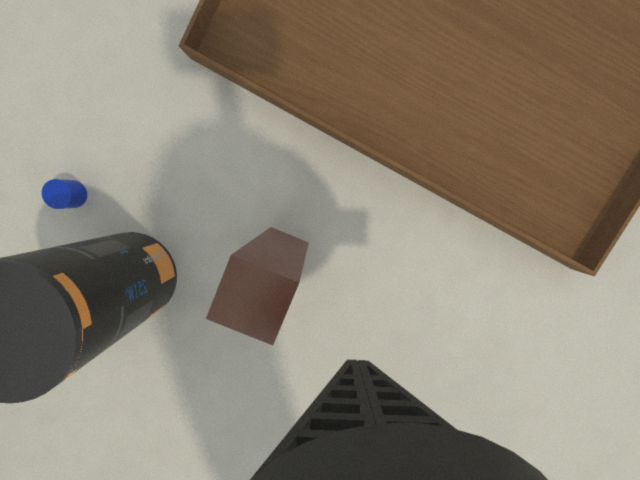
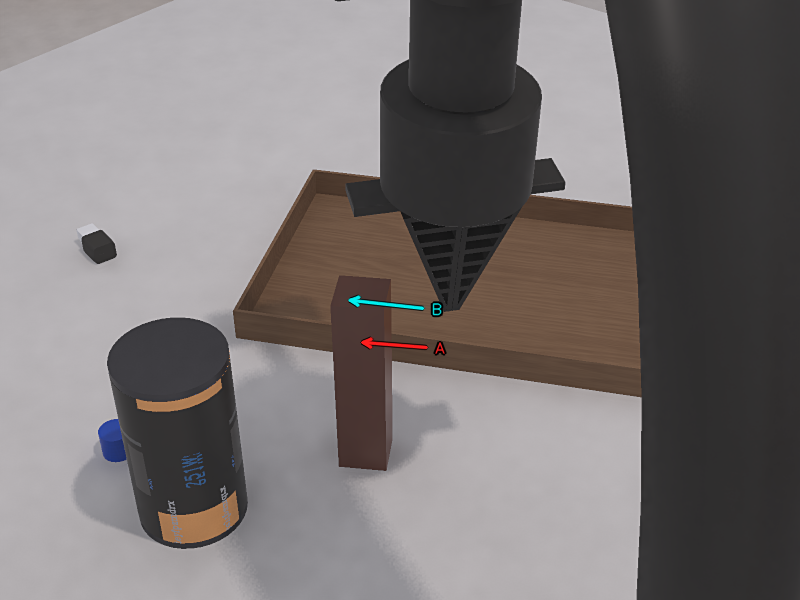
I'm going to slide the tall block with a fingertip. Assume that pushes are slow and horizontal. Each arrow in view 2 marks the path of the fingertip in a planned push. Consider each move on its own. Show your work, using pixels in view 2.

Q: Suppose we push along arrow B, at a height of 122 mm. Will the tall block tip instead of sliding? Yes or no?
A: Center of mass: (363, 376)
Path: (422, 308) to (350, 300)
The push is 122 mm up, and the edge of the base is 15 mm past the center of mass.
Tipping takes table friction over about 0.1, and most tables have more.
Answer: Yes

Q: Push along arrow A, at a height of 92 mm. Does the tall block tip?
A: Center of mass: (363, 376)
Path: (426, 347) to (362, 342)
The push is 92 mm up, and the edge of the base is 15 mm past the center of mass.
Tipping takes table friction over about 0.2, and most tables have more.
Answer: Yes
